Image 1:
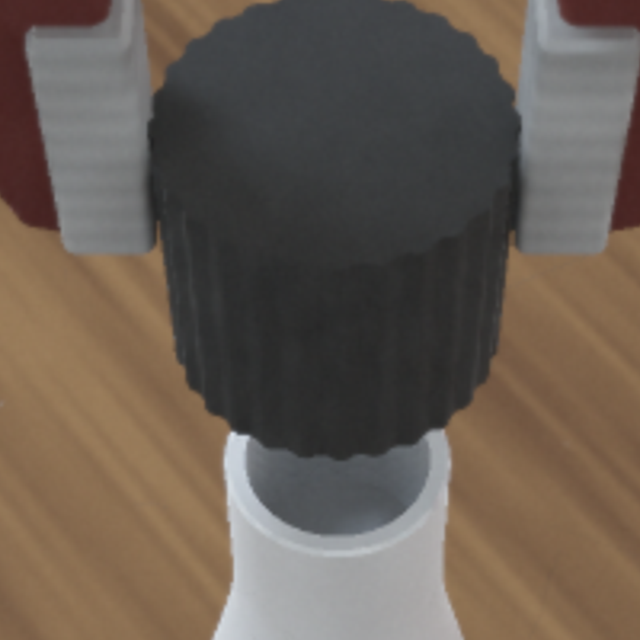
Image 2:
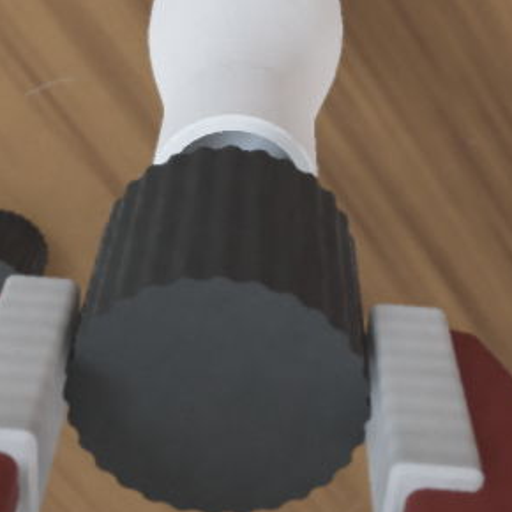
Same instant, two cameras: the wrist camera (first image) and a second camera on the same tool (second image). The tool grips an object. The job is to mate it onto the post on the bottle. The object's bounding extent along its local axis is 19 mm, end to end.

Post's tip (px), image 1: (337, 457)
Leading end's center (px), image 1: (336, 325)
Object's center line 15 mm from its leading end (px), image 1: (334, 172)
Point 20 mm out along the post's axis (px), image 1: (337, 284)
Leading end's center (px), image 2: (227, 257)
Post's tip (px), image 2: (233, 191)
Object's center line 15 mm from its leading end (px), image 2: (218, 366)
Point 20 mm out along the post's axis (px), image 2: (224, 310)
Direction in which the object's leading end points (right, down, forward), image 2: [0.07, -0.47, 0.88]
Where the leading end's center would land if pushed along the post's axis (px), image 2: (233, 179)
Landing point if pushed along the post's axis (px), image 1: (336, 442)

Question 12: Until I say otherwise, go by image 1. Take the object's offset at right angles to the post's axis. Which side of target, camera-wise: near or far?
Far.

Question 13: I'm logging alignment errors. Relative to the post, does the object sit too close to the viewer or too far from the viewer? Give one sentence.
It sits too far from the viewer.
